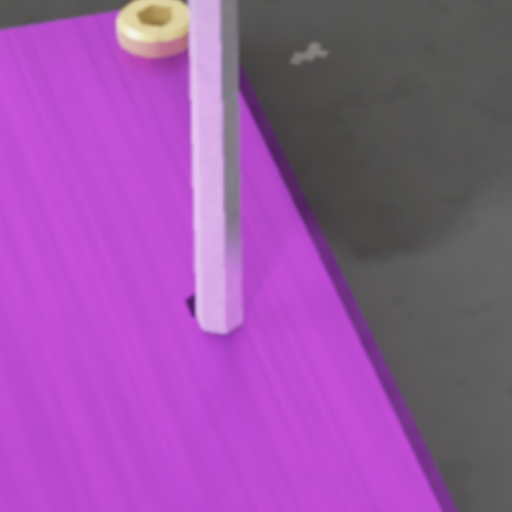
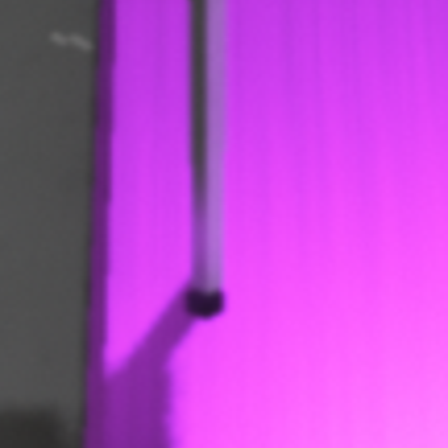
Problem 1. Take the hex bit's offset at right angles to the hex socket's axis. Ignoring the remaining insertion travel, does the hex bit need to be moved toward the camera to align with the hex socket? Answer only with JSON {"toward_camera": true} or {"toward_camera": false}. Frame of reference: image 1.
{"toward_camera": false}

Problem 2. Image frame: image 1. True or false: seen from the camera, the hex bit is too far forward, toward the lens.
True
